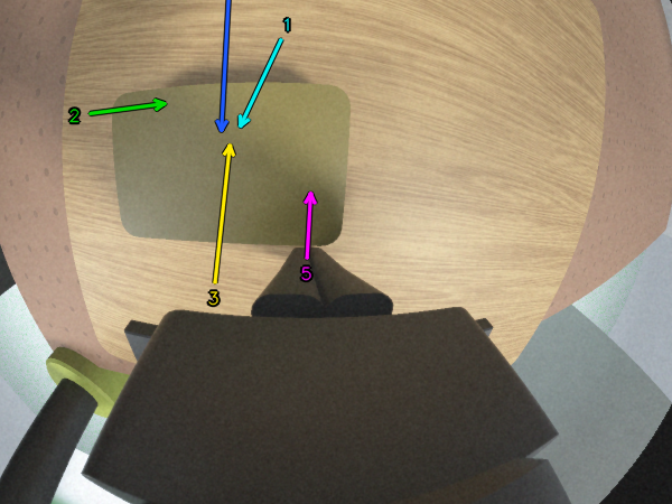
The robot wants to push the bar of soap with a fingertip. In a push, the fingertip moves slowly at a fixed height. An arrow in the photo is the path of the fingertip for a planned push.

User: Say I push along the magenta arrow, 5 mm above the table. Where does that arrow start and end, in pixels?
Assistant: From [307, 257] to [310, 193]

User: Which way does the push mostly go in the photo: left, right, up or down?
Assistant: up

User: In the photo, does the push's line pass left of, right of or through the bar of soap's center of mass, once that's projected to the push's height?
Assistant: Right of it

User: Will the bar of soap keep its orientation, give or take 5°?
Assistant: No.
